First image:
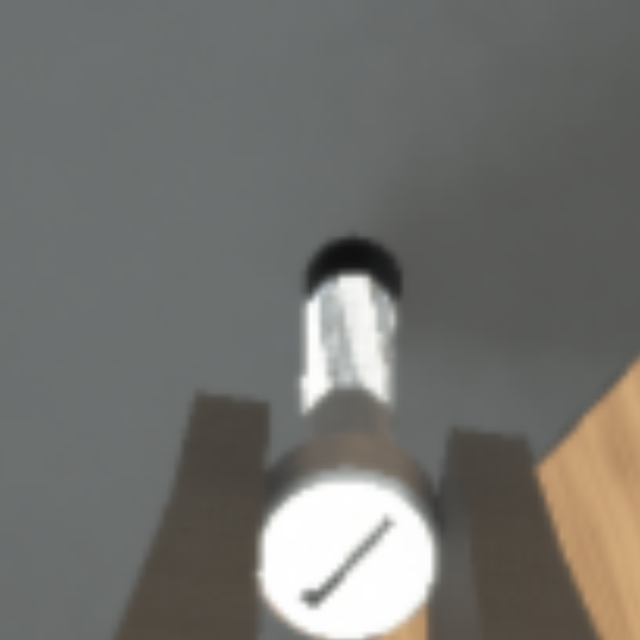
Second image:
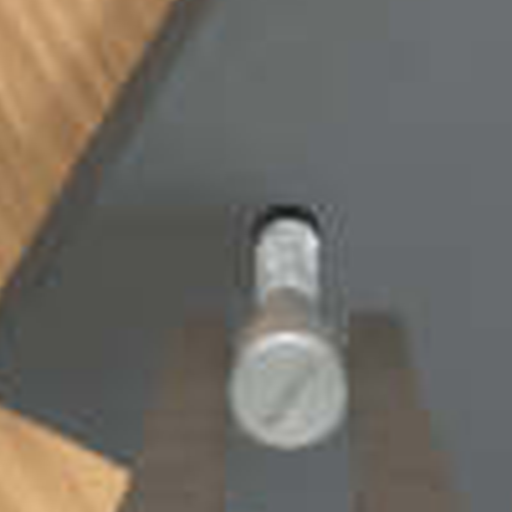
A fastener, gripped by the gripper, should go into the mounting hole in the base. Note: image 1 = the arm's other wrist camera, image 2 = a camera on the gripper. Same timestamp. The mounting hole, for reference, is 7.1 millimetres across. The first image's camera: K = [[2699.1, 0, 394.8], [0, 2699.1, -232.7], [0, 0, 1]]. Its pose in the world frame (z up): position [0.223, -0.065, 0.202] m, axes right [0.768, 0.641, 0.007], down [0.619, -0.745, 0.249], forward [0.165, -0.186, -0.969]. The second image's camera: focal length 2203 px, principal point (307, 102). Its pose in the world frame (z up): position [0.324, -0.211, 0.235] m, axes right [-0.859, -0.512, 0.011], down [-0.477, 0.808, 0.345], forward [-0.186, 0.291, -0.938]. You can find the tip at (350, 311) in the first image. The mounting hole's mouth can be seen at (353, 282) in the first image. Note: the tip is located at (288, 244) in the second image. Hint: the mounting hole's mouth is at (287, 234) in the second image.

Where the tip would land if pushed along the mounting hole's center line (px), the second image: (288, 230)
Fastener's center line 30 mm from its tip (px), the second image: (288, 378)
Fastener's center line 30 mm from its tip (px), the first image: (347, 533)
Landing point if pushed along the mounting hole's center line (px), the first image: (350, 288)
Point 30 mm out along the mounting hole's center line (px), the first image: (349, 493)
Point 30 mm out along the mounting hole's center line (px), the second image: (288, 365)
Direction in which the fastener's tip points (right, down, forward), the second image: [-0.01, -0.34, 0.94]
